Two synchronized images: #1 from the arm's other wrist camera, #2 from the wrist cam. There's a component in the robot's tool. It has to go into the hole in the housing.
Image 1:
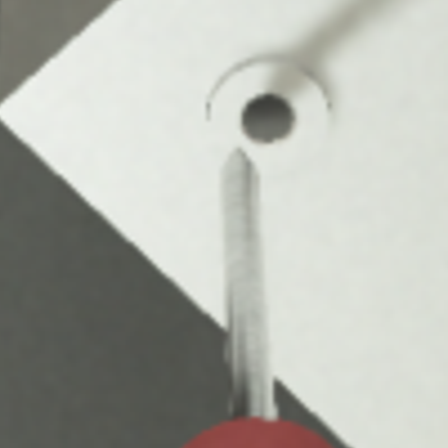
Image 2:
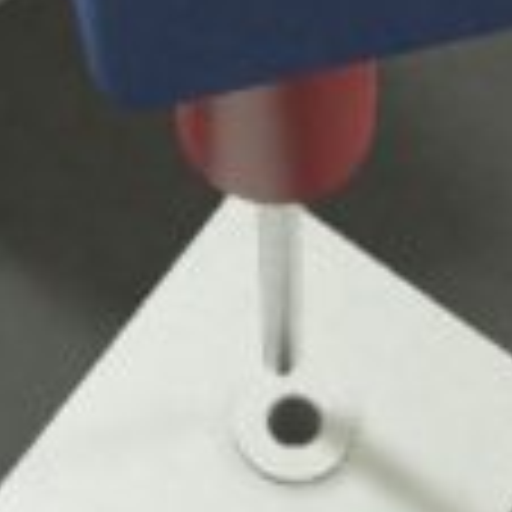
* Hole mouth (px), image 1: (268, 120)
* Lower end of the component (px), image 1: (237, 148)
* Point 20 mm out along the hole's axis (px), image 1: (287, 284)
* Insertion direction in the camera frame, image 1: [-0.03, -0.32, 0.95]
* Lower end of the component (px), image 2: (282, 374)
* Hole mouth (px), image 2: (294, 420)
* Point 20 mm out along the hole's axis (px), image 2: (307, 296)
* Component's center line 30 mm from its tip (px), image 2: (277, 162)
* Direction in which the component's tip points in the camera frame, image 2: [0.01, 0.22, 0.98]
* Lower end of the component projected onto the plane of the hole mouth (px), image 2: (281, 390)
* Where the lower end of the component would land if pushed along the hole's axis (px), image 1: (235, 127)
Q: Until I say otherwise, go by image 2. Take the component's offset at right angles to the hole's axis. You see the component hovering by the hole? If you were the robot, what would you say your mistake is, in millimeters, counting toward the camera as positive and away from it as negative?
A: -2 mm
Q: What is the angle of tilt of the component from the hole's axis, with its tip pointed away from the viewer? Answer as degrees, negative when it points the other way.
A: -0.3
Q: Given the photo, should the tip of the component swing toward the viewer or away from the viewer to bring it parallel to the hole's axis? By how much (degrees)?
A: Away, 0.3 degrees
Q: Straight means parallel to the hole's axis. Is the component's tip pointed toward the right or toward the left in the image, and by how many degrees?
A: Toward the right, 2.2°
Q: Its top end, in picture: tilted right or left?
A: left
